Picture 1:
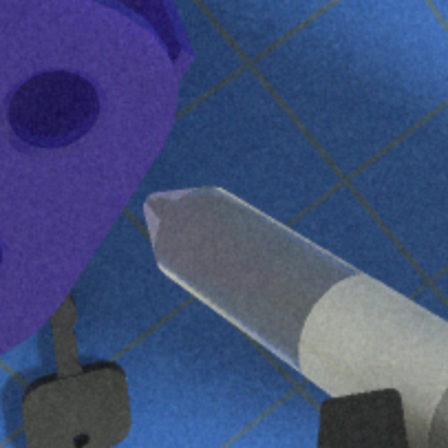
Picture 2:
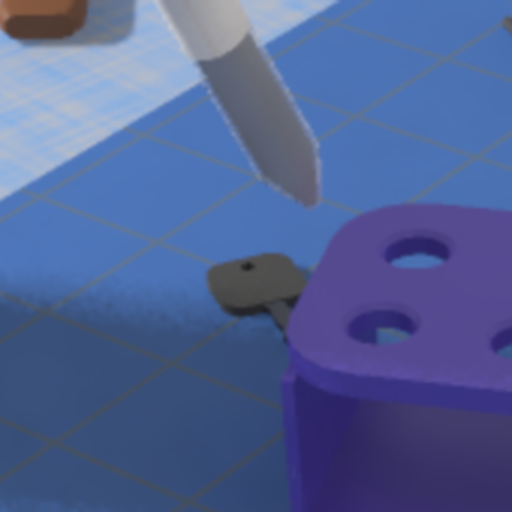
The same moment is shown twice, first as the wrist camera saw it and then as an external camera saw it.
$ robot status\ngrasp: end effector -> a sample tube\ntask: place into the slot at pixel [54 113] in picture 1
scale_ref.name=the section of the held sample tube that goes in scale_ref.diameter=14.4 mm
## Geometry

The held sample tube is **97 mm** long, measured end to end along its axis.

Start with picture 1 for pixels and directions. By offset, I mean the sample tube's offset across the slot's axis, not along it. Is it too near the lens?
No
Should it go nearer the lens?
Yes
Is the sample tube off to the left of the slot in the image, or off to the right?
It's off to the right.
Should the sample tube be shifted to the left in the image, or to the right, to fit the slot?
It should be shifted to the left.
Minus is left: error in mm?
12.6 mm
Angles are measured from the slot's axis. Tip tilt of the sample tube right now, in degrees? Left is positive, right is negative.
+23°
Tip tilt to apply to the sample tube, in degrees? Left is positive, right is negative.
-23°
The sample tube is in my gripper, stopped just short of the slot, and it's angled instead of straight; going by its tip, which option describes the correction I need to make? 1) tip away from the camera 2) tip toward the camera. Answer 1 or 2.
2
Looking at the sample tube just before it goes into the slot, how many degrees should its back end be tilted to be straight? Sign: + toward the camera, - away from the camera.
-3°
